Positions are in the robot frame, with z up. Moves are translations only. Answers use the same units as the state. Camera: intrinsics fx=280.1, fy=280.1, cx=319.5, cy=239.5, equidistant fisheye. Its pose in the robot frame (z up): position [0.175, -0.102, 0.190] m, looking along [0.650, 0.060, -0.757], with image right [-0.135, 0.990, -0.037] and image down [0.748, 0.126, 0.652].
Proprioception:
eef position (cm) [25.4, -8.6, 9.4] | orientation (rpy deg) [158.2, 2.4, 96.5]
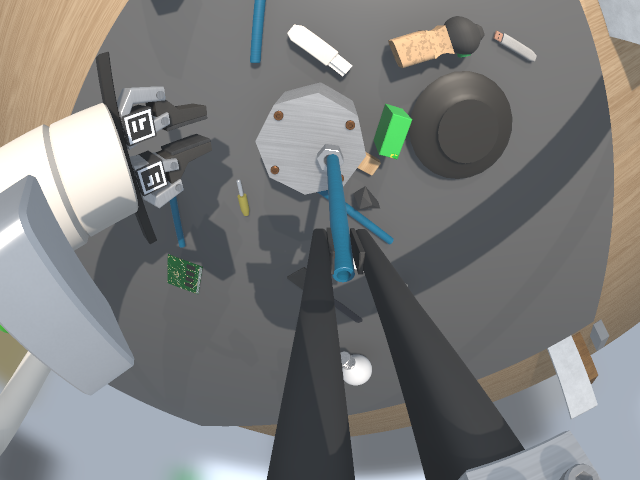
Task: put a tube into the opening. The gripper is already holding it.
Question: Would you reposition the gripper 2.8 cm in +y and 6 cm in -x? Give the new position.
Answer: [19.4, -5.8, 9.4]
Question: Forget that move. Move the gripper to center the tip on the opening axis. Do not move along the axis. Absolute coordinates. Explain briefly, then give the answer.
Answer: Now at [25.4, -8.6, 9.4]
Move by [0.1, -0.1, 0.0]
x: 25.4 + 0.1 = 25.5
y: -8.6 - 0.1 = -8.7
z: 9.4 + 0.0 = 9.4
Final answer: [25.5, -8.7, 9.4]
